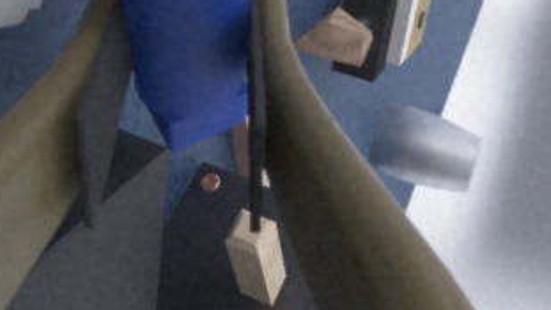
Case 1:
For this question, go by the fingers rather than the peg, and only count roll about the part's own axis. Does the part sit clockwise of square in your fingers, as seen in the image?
No
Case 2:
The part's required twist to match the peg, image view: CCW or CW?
CCW
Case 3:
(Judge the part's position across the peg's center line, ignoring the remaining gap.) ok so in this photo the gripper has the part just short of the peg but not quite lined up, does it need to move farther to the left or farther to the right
farther to the right
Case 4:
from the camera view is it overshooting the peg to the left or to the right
to the left
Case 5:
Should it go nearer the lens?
Yes
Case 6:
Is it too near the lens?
No
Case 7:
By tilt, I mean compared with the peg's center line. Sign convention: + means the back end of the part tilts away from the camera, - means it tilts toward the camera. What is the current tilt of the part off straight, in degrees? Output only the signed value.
-4
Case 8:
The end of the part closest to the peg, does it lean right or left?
It leans left.
